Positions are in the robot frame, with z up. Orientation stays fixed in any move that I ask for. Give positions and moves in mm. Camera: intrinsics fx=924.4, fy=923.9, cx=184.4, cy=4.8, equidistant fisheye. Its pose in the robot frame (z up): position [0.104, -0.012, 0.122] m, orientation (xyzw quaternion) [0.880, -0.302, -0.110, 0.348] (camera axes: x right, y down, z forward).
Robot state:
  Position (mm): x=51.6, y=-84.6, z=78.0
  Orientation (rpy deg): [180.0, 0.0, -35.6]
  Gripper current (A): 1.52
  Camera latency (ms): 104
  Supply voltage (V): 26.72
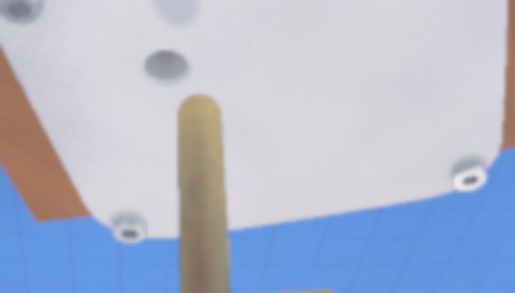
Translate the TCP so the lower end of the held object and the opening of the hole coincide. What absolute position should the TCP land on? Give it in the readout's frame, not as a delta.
x=47.2, y=-83.2, z=71.0
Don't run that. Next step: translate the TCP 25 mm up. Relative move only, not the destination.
x=0.0, y=0.0, z=25.0
